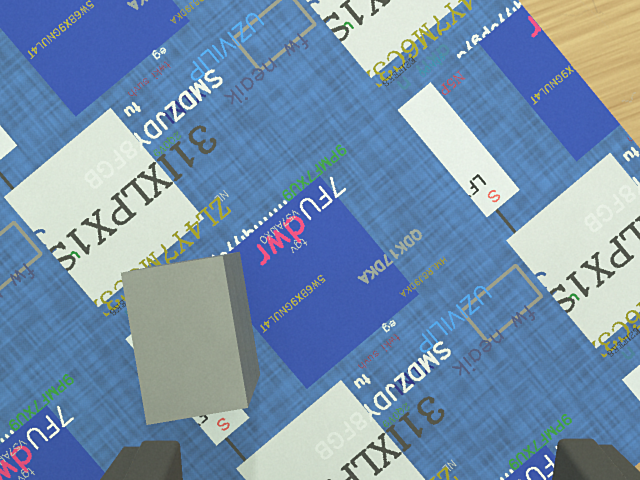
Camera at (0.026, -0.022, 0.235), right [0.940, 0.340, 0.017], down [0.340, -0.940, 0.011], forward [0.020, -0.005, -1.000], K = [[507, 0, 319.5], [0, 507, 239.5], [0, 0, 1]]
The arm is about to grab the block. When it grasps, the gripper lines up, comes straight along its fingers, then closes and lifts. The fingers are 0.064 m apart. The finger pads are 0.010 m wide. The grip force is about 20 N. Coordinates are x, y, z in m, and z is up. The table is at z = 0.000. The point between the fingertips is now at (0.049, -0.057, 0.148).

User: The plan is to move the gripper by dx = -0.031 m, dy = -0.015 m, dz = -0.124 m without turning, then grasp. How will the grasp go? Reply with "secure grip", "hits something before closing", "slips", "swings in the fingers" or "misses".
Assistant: hits something before closing
